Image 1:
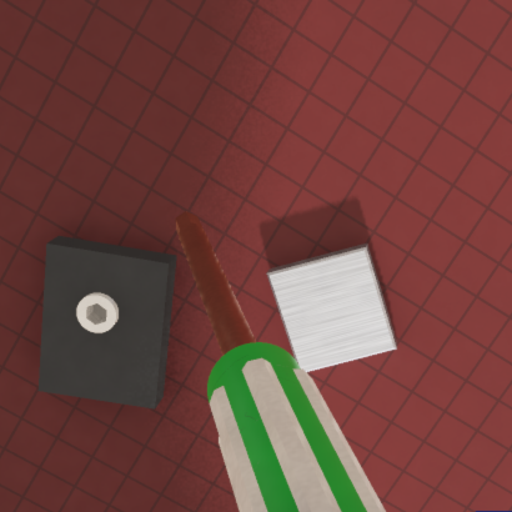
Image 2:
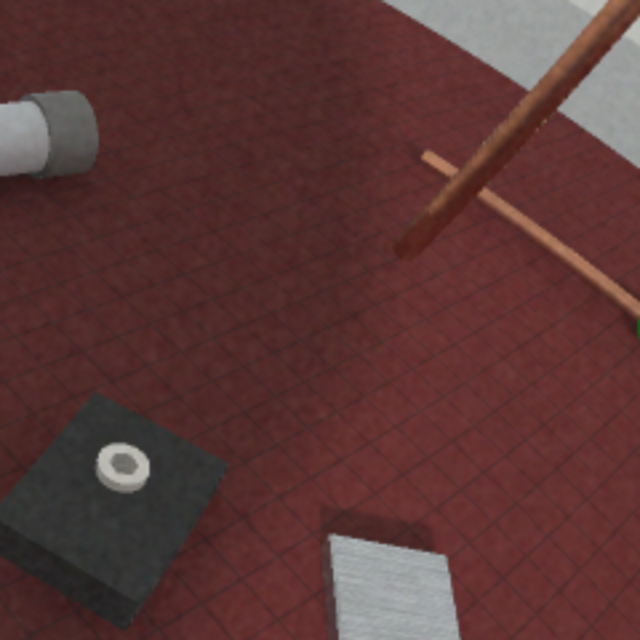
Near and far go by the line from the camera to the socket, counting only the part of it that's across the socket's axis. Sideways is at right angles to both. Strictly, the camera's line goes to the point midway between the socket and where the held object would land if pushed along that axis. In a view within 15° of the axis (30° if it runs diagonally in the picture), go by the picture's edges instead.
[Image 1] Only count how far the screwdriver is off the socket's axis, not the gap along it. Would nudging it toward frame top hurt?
Yes

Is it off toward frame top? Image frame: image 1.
Yes

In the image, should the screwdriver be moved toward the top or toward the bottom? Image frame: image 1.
Bottom

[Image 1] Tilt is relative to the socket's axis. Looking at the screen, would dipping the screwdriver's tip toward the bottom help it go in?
Yes

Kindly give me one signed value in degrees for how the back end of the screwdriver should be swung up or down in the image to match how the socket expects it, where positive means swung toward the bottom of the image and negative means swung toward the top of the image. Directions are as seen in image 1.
-3°

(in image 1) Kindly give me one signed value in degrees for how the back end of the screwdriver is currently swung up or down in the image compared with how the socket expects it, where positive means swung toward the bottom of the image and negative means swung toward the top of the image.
+3°

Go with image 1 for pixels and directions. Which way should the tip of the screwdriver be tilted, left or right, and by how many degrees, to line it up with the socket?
Right, 18 degrees

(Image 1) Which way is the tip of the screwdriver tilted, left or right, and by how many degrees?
Left, 18 degrees

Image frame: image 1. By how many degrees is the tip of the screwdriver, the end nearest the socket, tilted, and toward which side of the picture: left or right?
18° to the left

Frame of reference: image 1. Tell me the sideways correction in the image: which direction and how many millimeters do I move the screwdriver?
Left, 32.5 mm

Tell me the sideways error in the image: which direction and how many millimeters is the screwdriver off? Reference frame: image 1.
Right, 32.5 mm

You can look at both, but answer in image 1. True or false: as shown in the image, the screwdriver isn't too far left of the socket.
True

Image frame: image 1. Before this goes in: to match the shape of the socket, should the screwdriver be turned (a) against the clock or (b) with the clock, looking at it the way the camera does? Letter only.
b

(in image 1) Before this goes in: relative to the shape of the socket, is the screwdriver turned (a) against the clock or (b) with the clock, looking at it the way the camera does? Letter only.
a

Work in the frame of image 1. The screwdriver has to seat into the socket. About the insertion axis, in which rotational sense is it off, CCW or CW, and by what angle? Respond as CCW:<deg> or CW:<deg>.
CCW:10
